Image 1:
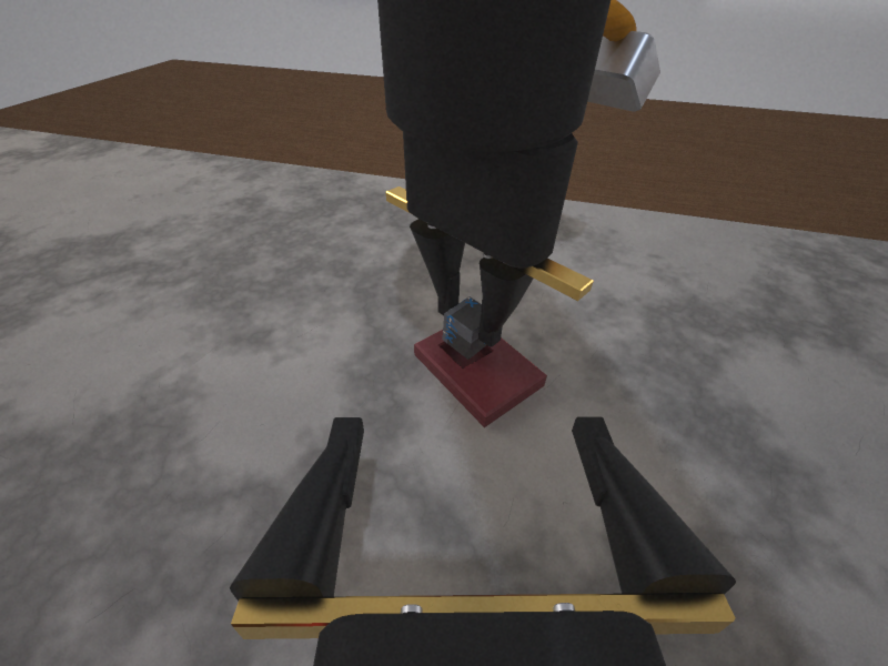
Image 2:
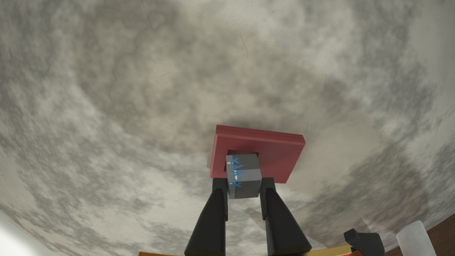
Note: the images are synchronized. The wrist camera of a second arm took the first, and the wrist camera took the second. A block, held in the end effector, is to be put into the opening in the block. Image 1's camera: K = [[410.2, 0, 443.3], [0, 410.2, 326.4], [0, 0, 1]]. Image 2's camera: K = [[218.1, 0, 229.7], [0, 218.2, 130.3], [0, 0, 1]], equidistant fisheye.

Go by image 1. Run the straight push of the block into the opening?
No. Tilt the block's rear end 3° left and 3° away from the camera, pivoting on its leading end. Twist it 8° clockwise, as seen from its rear end. Shift the block 1 mm left and 2 mm towards the camera. Then push it straight in.
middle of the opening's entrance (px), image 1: (465, 347)
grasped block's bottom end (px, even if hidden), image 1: (467, 341)
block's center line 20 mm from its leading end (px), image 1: (470, 317)
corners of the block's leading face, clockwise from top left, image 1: (444, 340), (466, 324), (489, 341), (468, 359)
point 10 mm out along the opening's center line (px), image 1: (466, 336)
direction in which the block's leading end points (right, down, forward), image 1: [-0.05, 0.68, 0.73]
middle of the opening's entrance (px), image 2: (241, 162)
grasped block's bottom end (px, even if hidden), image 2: (240, 164)
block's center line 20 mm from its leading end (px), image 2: (244, 186)
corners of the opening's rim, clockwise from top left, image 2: (229, 150), (259, 153), (252, 173), (224, 171)
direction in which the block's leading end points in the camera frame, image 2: [-0.08, -0.62, 0.78]
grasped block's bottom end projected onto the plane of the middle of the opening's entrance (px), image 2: (240, 160)
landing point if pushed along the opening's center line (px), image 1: (466, 345)

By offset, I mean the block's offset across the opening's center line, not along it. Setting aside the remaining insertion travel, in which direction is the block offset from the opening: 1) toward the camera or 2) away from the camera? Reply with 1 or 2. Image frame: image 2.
1

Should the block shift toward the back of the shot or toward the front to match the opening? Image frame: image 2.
Toward the back
